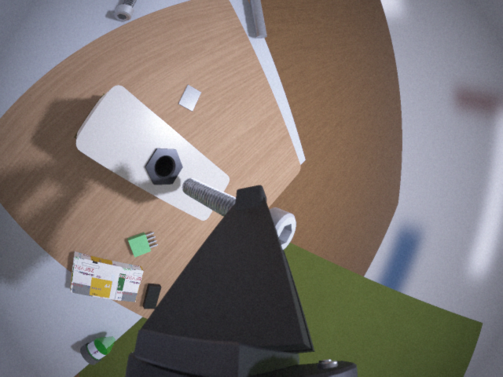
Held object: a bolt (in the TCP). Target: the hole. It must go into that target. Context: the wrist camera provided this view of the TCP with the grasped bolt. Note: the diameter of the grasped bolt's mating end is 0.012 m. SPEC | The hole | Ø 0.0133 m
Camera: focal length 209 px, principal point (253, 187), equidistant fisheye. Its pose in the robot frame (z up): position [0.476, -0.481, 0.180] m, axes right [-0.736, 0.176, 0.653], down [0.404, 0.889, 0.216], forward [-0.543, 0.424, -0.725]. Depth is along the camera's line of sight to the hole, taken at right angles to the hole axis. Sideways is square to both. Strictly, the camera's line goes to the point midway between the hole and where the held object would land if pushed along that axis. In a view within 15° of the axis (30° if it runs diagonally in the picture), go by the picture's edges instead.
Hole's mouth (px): (165, 167)
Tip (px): (189, 186)
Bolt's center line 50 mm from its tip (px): (241, 213)
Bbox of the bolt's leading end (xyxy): [181, 177, 196, 194]
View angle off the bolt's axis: 35 degrees
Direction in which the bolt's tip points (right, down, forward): [-0.74, -0.27, 0.62]
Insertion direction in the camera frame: [-0.73, -0.28, 0.63]
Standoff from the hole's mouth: 9.5 mm
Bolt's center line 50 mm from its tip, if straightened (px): (241, 214)
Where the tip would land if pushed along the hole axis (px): (182, 182)
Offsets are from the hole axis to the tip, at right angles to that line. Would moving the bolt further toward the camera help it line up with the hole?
Yes
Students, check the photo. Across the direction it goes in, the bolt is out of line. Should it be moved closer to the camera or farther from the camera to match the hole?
Closer
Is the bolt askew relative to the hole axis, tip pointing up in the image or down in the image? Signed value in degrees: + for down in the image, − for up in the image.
1
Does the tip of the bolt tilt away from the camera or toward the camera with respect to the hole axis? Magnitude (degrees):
0 degrees
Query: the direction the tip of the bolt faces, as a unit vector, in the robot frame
[0.10, -0.11, -0.99]
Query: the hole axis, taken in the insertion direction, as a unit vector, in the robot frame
[0.08, -0.11, -0.99]
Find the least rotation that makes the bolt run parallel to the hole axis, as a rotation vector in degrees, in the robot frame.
[0, 1, 0]
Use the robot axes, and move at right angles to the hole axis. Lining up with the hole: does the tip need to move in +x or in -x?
+x
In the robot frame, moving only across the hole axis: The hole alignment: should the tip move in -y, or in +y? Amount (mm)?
-y, 15.6 mm
